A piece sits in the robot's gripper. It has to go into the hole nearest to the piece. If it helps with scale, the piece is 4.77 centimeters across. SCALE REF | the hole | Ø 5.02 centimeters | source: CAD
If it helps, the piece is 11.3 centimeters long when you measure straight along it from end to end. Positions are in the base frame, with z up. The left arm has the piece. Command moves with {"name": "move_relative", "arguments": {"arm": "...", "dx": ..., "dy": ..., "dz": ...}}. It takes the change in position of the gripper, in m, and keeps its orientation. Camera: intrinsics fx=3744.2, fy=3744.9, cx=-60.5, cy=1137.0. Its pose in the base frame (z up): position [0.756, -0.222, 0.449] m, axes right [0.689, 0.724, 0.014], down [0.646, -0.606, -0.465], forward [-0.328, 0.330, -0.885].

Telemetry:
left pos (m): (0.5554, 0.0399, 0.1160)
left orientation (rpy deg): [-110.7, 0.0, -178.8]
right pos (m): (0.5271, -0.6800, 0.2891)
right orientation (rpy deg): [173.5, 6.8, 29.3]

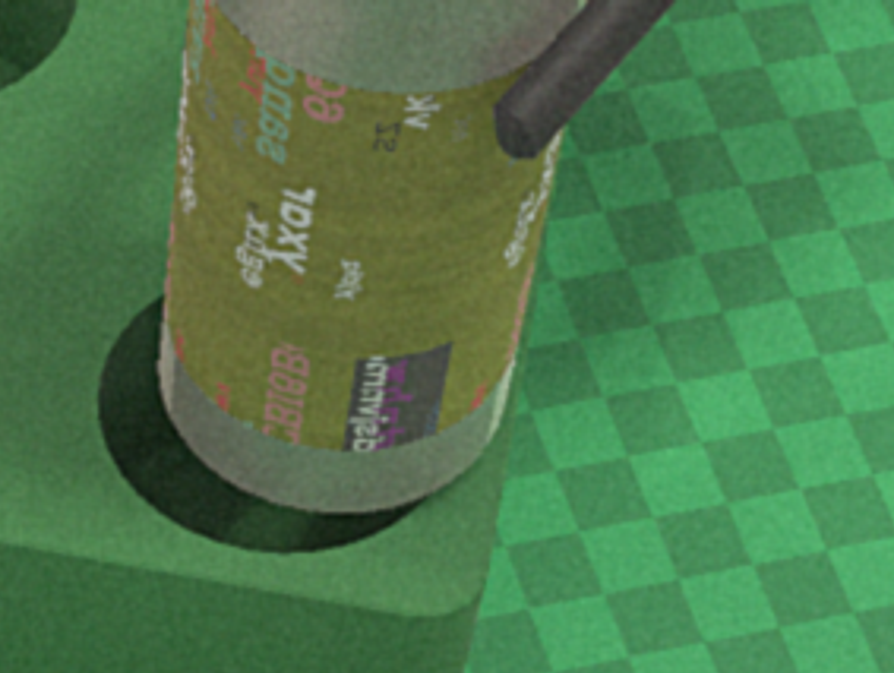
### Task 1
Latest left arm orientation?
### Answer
[-110.7, 0.0, -178.8]
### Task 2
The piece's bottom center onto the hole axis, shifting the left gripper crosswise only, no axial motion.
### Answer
{"name": "move_relative", "arguments": {"arm": "left", "dx": -0.0034, "dy": -0.0068, "dz": 0.0000}}
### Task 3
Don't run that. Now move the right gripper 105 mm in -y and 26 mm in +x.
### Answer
{"name": "move_relative", "arguments": {"arm": "right", "dx": 0.0260, "dy": -0.1050, "dz": 0.0000}}
